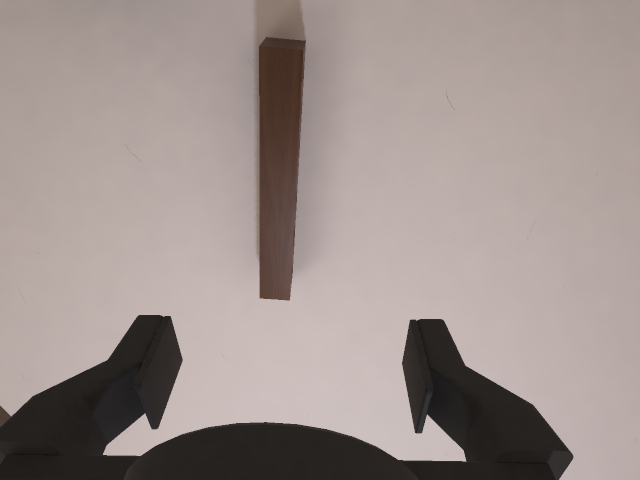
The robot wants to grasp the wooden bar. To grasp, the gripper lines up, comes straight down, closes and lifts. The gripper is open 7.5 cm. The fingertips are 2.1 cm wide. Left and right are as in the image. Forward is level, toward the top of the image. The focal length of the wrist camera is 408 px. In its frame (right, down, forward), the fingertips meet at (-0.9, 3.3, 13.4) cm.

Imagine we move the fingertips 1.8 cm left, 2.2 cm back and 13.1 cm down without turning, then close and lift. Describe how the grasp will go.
It's held firmly, and lifts cleanly.

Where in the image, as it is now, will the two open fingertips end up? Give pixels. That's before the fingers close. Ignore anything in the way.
(219, 202) and (339, 204)

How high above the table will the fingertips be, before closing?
0.7 cm

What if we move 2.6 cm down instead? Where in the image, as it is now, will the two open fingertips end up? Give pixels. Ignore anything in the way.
(197, 287) and (394, 290)
